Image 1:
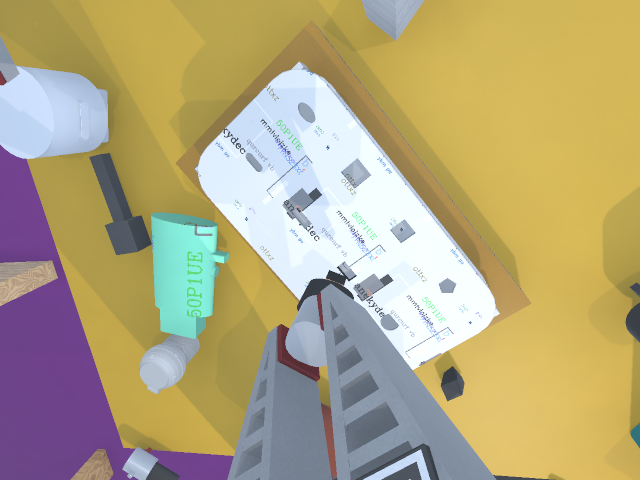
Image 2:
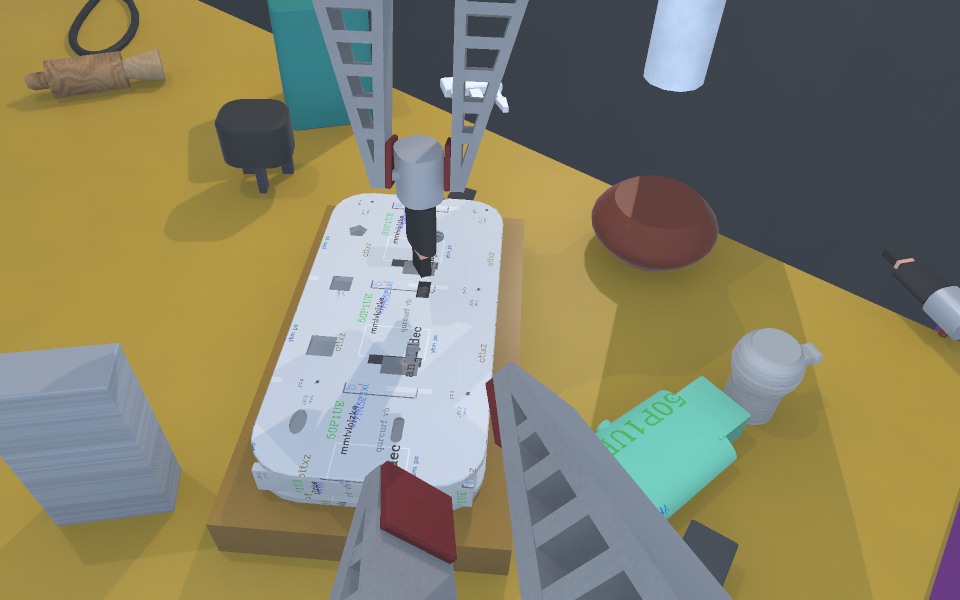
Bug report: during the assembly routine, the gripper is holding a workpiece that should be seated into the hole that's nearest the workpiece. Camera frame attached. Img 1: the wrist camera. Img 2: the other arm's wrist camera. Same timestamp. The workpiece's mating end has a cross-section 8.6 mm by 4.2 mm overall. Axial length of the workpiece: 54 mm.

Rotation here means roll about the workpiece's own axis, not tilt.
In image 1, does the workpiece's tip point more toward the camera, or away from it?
away
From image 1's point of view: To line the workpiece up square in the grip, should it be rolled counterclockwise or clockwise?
clockwise
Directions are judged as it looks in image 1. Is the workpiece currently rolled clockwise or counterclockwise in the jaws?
counterclockwise
